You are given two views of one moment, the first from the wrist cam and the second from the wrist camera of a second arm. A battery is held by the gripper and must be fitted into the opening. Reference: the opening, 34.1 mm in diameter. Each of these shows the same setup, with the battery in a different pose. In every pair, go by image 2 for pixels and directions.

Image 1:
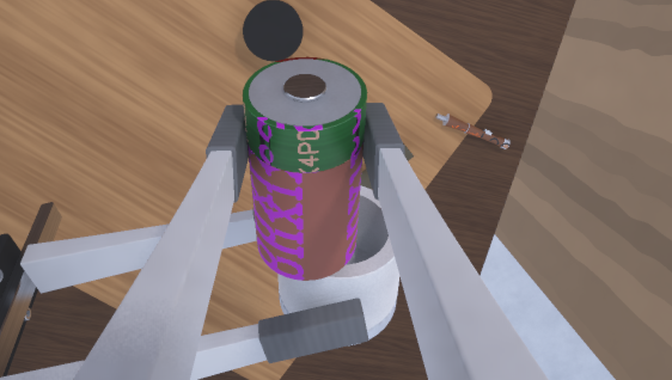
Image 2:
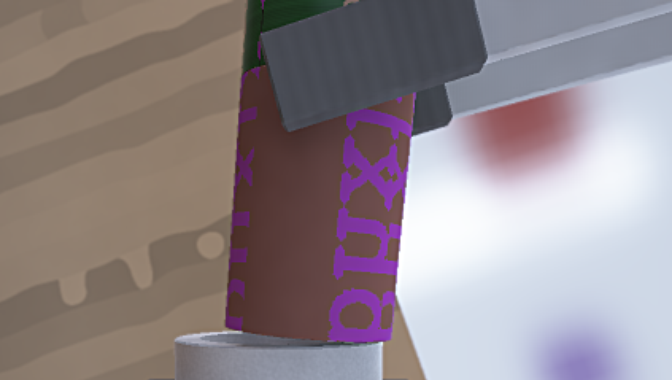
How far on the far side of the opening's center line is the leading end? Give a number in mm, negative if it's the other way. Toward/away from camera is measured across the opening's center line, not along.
-12

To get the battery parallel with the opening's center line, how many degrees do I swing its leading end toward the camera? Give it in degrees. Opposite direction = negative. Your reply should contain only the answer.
0

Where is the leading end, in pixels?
(307, 333)

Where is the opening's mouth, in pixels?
(278, 337)

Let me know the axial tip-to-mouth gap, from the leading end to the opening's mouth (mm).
2 mm

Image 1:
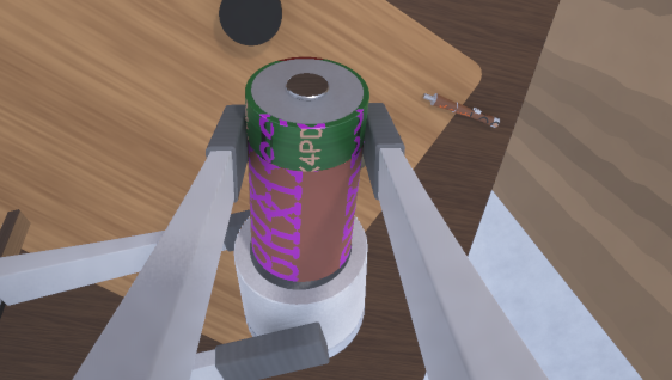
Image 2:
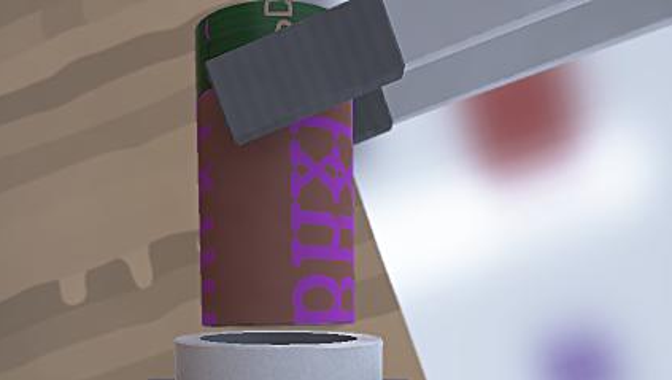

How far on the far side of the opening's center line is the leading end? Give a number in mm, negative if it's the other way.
0

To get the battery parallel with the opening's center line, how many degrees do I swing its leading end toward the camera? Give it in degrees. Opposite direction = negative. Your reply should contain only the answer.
-4

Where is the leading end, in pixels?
(278, 325)

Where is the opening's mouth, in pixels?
(278, 337)

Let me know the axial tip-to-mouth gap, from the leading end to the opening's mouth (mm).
3 mm
